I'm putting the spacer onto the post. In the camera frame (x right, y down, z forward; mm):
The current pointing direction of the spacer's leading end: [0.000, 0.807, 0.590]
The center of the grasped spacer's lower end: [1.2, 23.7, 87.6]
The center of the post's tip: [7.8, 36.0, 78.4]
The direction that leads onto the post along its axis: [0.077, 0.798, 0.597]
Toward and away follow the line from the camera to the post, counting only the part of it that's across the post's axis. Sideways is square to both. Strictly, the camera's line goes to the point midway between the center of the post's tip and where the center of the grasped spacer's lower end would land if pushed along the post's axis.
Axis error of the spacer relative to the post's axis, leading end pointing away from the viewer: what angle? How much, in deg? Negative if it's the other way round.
-1
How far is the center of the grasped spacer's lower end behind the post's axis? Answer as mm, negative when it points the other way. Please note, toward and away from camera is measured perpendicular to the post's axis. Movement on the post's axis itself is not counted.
15
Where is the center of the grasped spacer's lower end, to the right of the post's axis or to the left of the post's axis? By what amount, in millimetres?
6 mm left
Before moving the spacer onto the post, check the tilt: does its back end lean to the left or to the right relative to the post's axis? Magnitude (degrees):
4° right
